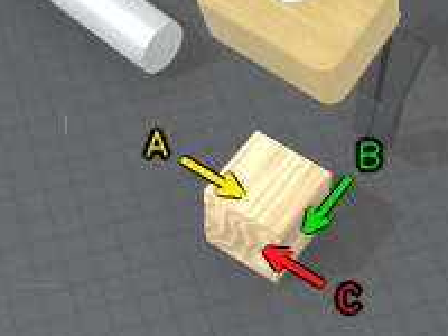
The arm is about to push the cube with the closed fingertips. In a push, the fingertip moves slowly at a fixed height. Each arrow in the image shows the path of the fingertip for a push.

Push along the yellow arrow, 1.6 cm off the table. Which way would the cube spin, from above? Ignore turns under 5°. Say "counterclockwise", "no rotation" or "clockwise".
no rotation

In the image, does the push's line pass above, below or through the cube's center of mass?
Through it

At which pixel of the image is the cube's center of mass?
(266, 207)

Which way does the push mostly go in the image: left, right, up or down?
right
